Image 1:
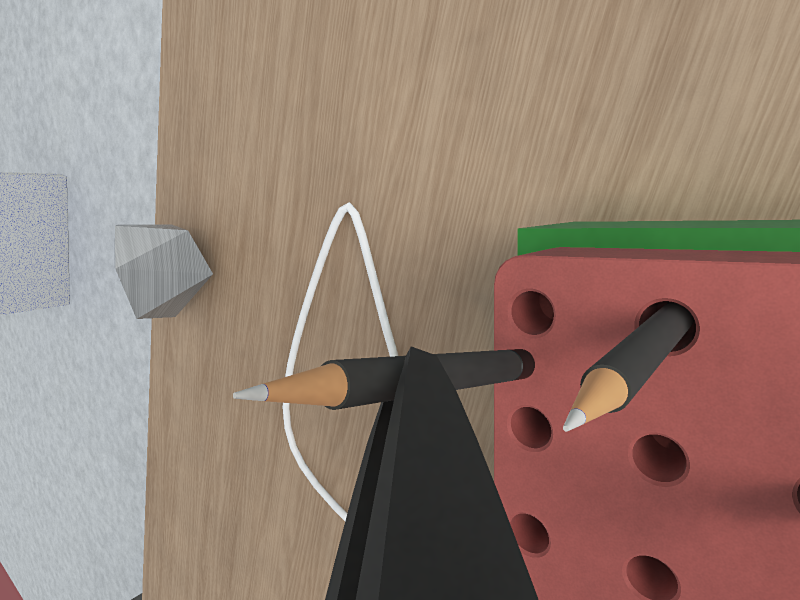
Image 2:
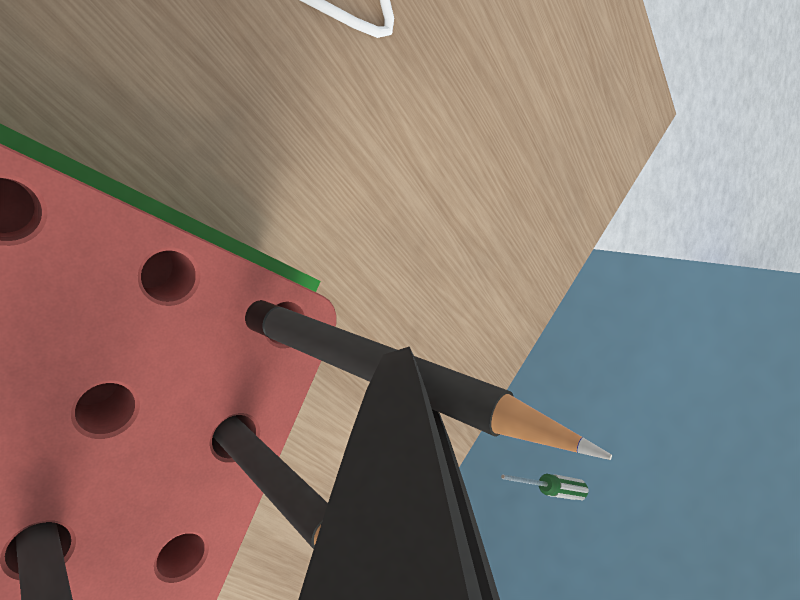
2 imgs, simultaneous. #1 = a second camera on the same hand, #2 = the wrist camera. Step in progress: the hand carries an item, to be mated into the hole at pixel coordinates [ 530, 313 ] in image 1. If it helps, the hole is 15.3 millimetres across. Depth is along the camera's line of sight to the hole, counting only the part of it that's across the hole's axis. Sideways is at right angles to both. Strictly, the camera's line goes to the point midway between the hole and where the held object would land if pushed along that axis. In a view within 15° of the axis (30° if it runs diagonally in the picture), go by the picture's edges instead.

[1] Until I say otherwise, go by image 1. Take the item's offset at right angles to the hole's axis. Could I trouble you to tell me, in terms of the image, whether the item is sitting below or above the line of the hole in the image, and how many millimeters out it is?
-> Below, 13.3 mm
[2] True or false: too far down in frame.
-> True
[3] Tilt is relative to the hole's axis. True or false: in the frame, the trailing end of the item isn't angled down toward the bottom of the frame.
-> True
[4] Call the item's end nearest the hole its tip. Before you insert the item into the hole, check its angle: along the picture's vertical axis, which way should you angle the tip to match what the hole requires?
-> Up
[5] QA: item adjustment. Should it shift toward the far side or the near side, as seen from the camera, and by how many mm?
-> Near side, 7.9 mm
